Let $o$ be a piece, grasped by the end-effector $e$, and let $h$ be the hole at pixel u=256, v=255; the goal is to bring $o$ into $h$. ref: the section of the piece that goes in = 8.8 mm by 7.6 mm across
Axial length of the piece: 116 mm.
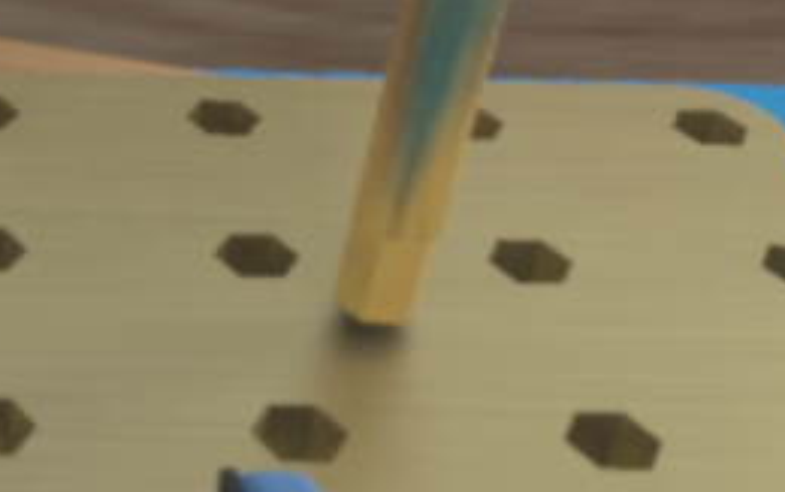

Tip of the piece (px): (373, 306)
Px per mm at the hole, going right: 9.6
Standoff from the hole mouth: 1 mm
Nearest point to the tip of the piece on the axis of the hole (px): (258, 244)
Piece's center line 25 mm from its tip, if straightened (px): (420, 90)
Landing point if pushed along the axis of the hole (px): (370, 318)
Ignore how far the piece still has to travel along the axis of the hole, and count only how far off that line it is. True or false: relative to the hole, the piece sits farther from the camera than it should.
False
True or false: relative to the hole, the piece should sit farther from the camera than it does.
True
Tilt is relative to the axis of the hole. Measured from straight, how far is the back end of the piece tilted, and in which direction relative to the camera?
7°, away from the camera
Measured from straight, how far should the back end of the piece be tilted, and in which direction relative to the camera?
7°, toward the camera
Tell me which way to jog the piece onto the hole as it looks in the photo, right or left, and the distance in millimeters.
Left, 12 millimeters
